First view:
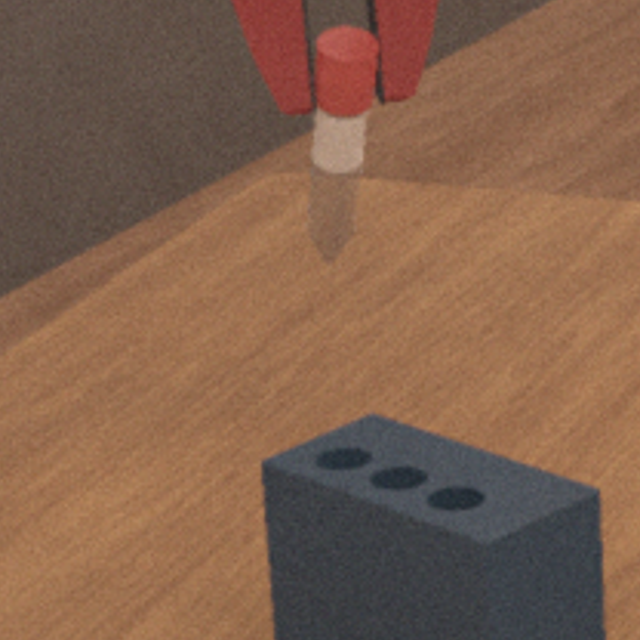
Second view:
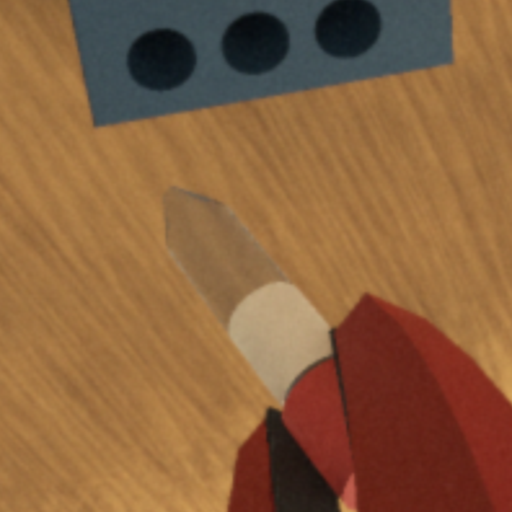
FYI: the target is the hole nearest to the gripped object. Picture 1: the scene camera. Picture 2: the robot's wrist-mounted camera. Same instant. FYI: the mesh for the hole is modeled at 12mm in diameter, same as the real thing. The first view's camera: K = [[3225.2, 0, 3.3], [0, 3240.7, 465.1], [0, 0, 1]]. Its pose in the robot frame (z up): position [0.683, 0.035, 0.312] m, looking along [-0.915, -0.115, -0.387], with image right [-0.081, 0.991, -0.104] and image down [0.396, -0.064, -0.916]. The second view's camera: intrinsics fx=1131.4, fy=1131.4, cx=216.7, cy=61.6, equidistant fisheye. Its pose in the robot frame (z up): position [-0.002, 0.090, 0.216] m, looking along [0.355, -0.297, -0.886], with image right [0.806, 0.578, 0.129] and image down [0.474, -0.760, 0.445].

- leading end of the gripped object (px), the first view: (327, 260)
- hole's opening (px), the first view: (343, 459)
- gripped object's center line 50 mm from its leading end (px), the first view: (346, 59)
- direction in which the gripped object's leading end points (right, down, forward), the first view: [-0.01, 0.74, 0.68]
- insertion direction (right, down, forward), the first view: [0.10, 0.92, 0.39]
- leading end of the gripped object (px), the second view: (171, 194)
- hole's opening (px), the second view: (161, 60)
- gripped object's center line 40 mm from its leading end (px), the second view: (324, 390)
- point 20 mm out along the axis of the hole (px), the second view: (172, 117)
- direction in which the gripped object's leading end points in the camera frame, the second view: [-0.46, -0.47, 0.75]
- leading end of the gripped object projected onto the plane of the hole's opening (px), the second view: (147, 55)
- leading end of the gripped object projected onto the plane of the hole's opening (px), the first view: (341, 454)
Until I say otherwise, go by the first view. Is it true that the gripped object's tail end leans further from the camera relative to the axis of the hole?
no
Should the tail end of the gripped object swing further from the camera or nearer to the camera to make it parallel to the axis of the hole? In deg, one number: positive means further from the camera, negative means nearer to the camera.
19
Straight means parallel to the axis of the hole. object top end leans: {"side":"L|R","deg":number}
{"side":"R","deg":7}
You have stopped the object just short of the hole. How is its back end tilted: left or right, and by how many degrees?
Right, 7°
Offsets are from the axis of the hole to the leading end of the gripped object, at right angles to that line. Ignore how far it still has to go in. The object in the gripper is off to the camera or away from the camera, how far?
Away from the camera, 3 mm.
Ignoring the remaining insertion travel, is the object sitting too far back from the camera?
Yes.
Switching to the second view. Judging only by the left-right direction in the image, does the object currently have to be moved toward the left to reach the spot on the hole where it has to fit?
No
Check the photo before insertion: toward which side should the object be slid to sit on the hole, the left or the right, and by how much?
The right, 2 mm
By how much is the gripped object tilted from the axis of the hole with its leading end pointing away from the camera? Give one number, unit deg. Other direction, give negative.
-8
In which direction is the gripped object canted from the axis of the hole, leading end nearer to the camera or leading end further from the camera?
nearer
